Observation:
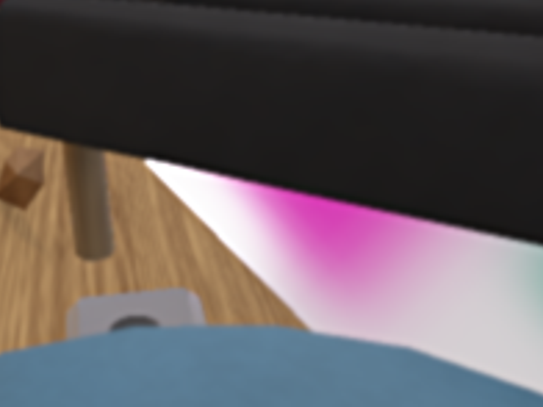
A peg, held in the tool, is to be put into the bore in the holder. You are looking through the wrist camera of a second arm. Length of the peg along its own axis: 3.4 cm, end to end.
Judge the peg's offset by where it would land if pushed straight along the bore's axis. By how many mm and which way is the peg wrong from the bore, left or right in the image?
3.4 mm left
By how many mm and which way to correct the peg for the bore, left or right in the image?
3.4 mm right
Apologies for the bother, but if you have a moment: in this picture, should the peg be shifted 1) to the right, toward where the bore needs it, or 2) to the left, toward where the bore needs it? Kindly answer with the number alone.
1
